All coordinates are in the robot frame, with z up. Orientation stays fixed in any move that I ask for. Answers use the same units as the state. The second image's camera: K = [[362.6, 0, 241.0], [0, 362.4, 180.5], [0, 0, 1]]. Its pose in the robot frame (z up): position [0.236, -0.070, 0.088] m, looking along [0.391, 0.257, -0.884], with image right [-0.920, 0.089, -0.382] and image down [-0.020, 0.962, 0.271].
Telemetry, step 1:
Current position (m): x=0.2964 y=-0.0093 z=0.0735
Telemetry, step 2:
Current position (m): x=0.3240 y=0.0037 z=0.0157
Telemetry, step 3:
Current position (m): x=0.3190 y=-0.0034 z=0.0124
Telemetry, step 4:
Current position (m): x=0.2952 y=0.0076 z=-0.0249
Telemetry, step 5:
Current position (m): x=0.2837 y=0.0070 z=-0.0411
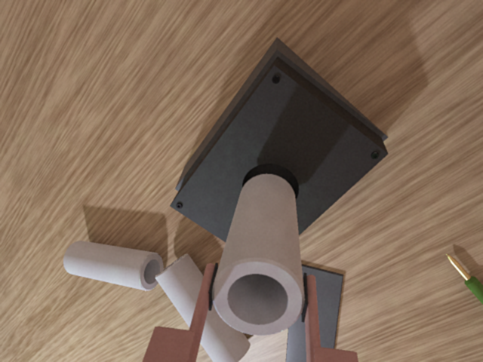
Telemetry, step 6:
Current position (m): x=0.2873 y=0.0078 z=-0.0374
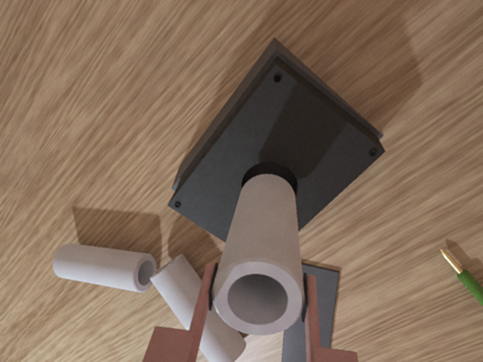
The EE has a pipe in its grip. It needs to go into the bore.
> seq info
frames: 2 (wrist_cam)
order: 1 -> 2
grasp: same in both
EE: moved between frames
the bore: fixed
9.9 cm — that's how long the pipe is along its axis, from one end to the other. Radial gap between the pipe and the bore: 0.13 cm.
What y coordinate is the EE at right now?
0.0078
